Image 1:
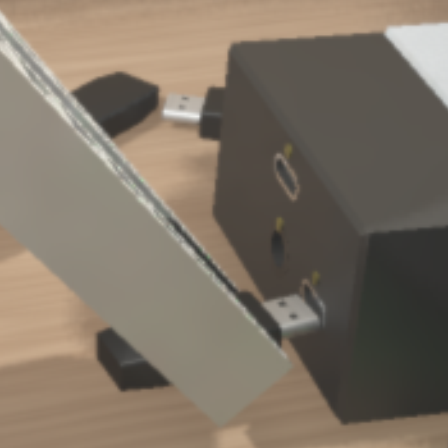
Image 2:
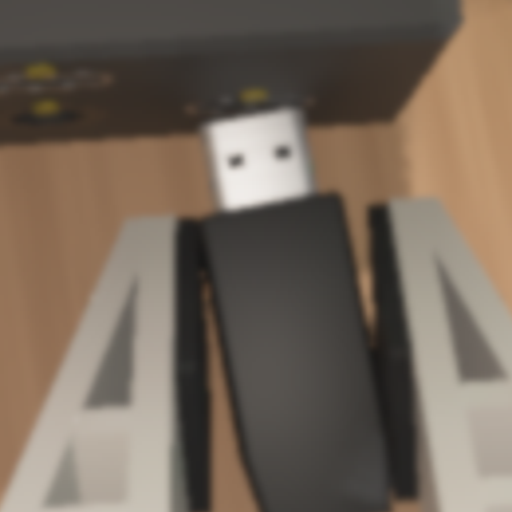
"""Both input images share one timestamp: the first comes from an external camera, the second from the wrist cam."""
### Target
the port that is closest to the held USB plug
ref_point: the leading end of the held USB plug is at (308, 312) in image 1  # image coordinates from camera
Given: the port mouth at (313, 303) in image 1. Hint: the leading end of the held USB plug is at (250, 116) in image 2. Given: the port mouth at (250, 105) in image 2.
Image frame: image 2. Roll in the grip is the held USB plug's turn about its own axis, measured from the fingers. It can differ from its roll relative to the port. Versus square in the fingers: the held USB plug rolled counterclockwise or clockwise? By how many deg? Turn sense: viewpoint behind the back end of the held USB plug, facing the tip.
4 deg clockwise
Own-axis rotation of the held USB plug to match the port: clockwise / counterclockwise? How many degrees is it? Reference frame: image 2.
1 deg clockwise
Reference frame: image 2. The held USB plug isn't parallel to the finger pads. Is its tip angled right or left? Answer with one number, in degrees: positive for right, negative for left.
-7
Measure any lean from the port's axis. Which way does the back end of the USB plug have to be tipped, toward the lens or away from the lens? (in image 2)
Toward the lens
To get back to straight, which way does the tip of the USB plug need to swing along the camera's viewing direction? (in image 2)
Away from the camera
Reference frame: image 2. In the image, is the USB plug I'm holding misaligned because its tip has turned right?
No
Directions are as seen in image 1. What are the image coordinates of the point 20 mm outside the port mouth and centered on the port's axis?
(182, 316)
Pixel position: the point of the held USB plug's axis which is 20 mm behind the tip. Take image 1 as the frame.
(182, 343)
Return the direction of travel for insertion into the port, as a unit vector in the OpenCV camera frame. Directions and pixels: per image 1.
[0.97, -0.09, 0.21]
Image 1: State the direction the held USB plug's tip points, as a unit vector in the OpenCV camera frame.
[0.94, -0.21, 0.27]
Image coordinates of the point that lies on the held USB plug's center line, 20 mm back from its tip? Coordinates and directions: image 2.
(299, 372)
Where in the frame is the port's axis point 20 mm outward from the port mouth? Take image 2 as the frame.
(269, 366)
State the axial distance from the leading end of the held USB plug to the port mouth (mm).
0.6
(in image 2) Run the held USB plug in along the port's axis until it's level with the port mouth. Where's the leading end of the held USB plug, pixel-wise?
(249, 108)
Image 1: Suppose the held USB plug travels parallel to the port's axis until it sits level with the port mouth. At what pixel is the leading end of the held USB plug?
(312, 311)
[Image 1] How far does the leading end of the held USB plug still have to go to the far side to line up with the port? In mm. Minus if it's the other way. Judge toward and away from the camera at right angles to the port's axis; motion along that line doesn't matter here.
-0.7
